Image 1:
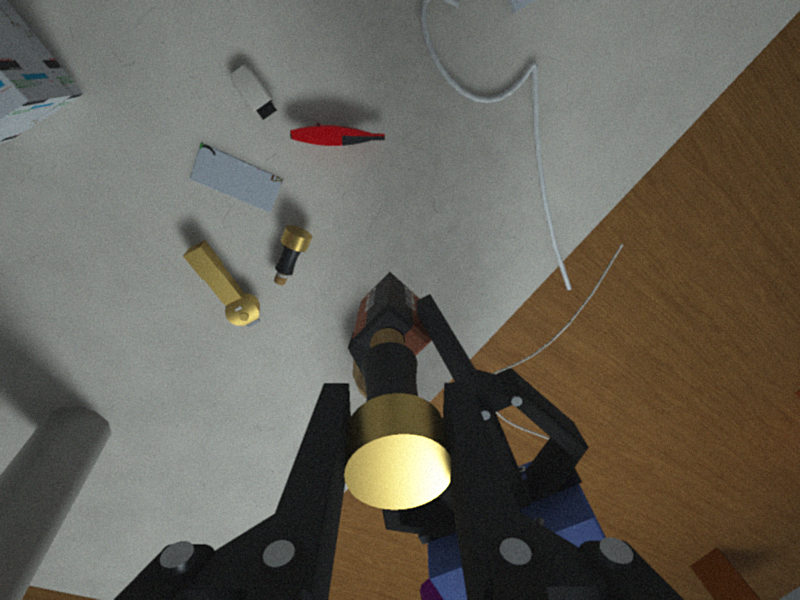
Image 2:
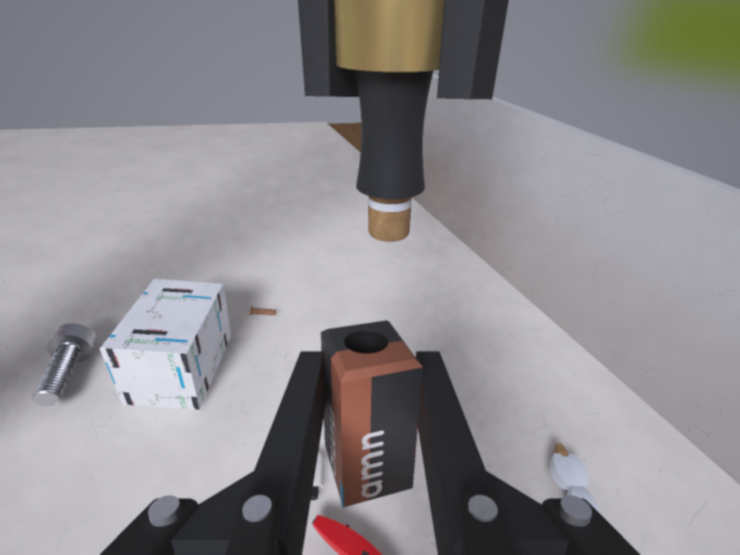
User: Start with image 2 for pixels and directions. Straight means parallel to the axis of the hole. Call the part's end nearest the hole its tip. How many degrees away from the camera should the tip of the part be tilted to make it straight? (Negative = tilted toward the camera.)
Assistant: -9°
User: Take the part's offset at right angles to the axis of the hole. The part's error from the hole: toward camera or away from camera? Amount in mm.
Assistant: Away from camera, 11.6 mm.
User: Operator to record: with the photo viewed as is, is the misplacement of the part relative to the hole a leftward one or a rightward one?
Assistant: Rightward
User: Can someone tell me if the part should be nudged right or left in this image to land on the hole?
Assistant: It should be nudged left.
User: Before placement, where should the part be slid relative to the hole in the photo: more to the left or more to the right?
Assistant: It should be slid more to the left.
